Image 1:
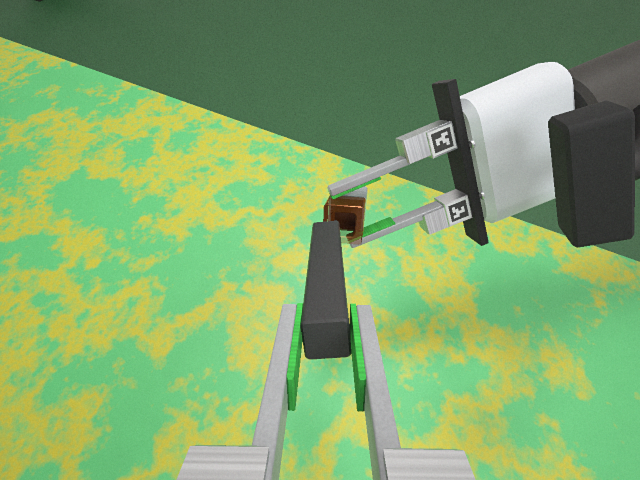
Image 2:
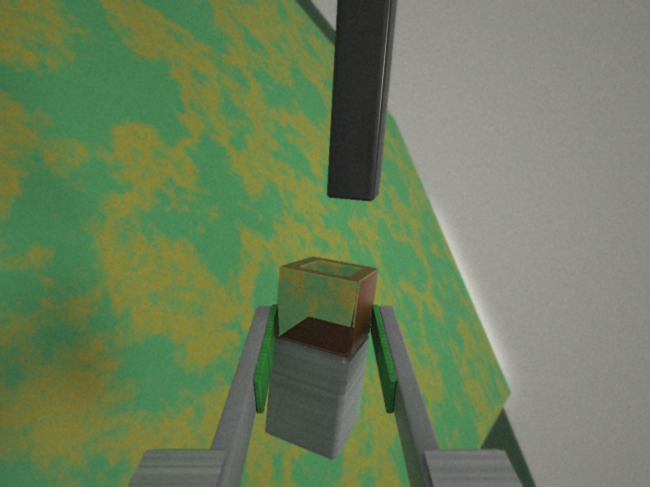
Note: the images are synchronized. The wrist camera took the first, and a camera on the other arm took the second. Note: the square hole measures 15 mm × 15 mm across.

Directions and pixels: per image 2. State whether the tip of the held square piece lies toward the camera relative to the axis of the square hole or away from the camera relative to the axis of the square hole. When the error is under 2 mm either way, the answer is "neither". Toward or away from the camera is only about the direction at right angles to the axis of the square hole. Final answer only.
Away
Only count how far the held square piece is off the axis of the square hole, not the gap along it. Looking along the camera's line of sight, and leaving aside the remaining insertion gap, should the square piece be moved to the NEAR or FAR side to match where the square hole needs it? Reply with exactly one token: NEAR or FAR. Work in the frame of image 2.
NEAR
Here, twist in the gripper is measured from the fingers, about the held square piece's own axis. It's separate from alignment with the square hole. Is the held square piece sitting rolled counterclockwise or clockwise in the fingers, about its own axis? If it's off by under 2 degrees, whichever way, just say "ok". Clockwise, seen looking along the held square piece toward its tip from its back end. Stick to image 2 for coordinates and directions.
Counterclockwise
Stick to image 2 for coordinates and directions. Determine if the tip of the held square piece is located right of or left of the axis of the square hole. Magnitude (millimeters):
Right, 4.2 mm
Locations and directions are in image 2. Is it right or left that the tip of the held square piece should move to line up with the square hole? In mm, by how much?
Left, 4.2 mm
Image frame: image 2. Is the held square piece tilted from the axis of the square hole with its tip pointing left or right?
Right
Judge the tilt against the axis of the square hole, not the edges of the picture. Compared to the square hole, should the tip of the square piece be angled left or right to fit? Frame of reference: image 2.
Left.
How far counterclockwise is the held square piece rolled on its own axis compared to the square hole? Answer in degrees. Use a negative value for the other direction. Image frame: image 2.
+7
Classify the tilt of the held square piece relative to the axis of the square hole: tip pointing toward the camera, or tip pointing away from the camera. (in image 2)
Away
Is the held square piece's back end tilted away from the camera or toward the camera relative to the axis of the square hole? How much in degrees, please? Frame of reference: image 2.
Toward, 8 degrees
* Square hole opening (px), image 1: (342, 224)
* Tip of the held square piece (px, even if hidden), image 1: (326, 233)
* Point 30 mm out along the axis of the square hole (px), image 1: (337, 243)
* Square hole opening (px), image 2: (331, 267)
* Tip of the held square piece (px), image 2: (353, 196)
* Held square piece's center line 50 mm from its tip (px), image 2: (366, 18)
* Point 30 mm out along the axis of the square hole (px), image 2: (342, 169)
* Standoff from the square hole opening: 22.4 mm
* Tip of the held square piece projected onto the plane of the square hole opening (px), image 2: (345, 265)
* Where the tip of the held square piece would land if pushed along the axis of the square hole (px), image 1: (332, 220)
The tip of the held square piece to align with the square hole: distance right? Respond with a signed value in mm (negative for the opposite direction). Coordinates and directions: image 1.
+7.1
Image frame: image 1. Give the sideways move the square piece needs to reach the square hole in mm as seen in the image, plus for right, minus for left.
+7.1 mm
